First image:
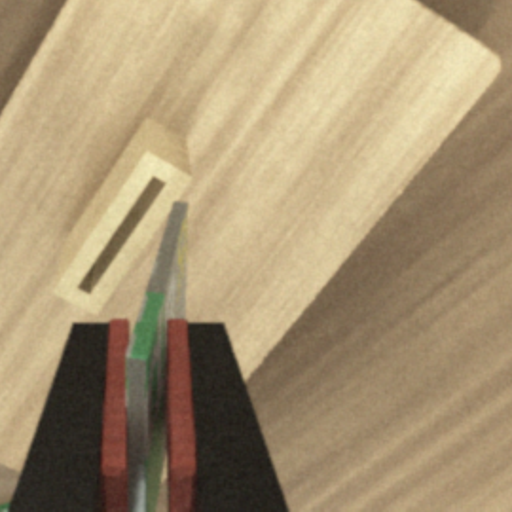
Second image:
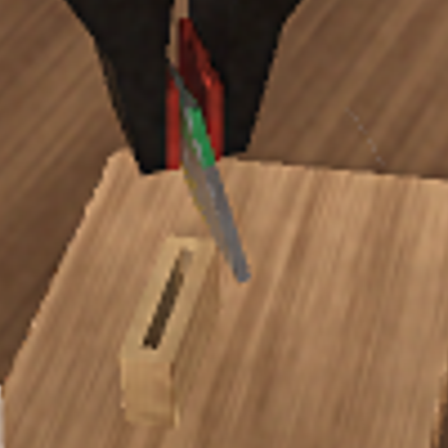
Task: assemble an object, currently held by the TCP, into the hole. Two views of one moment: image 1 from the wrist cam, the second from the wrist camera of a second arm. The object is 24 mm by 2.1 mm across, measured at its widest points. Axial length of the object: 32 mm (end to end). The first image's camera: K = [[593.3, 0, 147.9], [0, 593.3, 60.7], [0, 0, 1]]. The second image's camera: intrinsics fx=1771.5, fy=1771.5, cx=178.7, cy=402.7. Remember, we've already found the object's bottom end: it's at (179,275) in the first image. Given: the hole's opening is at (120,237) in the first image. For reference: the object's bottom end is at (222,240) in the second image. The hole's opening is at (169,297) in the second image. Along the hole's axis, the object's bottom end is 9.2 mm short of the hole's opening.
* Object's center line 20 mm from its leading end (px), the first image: (157,373)
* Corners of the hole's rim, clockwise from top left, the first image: (153,175), (166,183), (89,294), (76,288)
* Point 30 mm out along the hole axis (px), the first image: (109,388)
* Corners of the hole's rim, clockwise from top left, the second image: (180,248), (195,250), (157,348), (141,346)
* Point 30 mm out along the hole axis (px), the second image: (155,142)
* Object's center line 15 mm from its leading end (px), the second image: (197,164)
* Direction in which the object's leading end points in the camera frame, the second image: [0.26, 0.71, 0.66]
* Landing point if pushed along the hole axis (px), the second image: (224,285)
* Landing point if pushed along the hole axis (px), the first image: (176,239)
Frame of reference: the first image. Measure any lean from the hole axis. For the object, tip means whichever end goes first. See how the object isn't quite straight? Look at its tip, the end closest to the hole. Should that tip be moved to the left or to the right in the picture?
Left
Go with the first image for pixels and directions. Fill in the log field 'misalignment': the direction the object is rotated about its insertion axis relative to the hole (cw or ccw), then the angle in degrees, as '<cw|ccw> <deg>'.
ccw 31
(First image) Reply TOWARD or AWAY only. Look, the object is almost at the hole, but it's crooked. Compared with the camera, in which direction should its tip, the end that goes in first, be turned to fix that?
TOWARD
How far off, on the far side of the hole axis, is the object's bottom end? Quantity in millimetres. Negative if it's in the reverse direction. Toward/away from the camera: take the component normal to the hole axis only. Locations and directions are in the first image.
0.5
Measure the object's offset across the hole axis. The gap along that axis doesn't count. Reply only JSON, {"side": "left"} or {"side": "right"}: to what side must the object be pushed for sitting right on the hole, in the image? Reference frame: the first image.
{"side": "left"}
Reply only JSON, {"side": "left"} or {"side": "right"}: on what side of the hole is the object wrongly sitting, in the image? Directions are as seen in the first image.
{"side": "right"}
